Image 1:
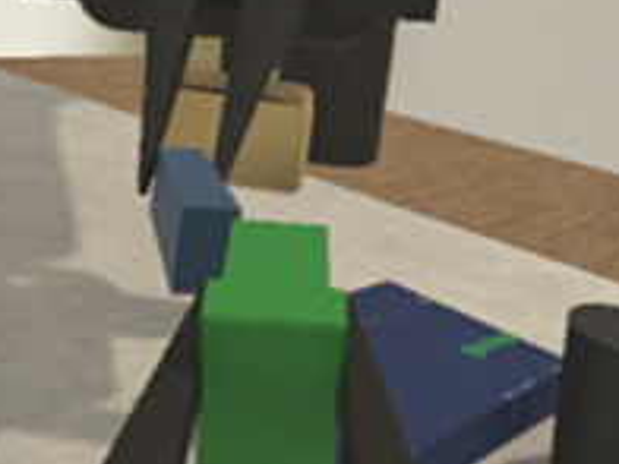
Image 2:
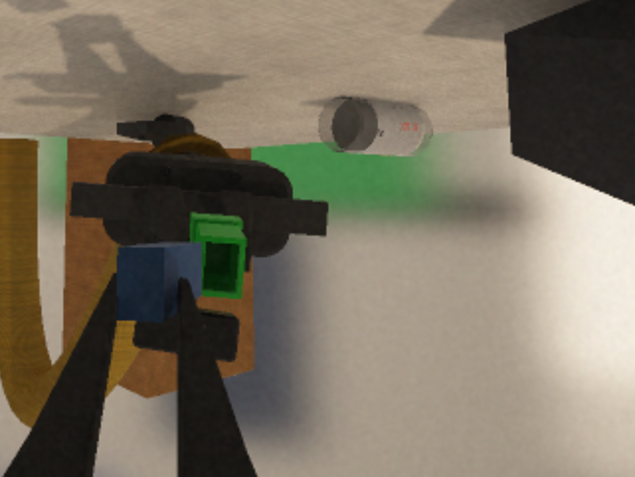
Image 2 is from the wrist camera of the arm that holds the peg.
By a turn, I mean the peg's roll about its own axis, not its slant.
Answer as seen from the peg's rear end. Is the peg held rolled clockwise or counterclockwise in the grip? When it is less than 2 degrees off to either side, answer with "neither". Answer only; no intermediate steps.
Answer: counterclockwise

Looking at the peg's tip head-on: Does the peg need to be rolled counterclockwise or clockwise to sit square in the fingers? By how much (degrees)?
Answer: 4 degrees counterclockwise

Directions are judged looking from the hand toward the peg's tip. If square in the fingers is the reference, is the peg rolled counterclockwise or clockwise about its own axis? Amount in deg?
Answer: 4 degrees counterclockwise
